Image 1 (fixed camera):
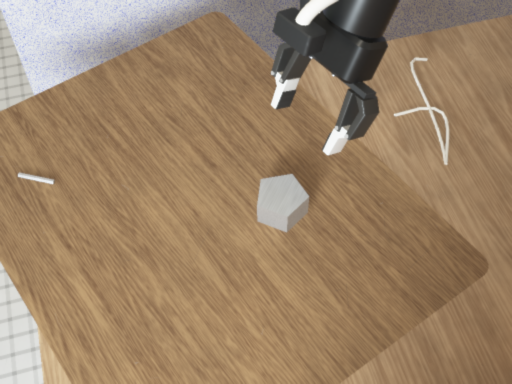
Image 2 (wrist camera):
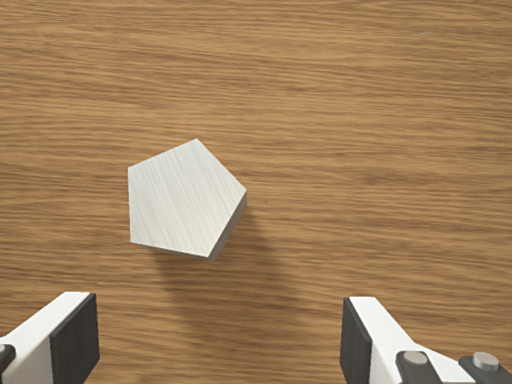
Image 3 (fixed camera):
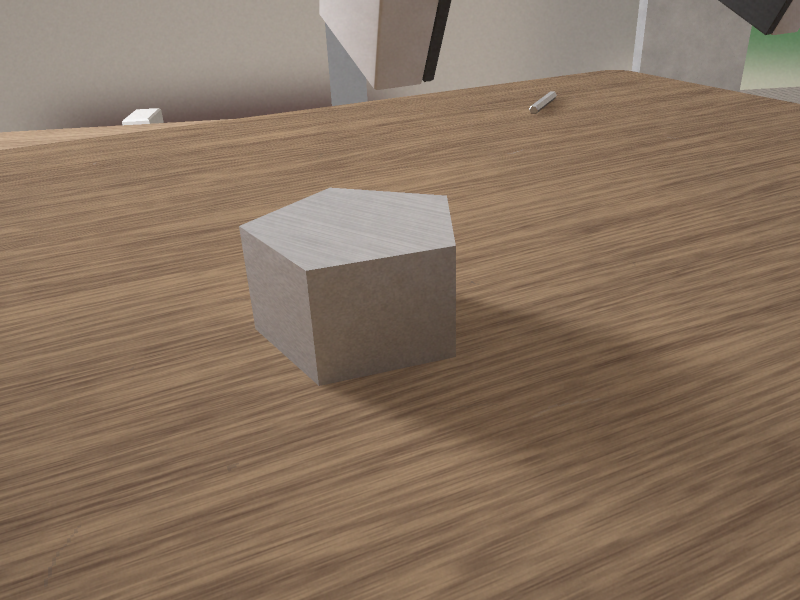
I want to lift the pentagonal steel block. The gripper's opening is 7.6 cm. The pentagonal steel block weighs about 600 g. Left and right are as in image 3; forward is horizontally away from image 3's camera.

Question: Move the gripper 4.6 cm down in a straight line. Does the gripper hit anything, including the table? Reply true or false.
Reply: false
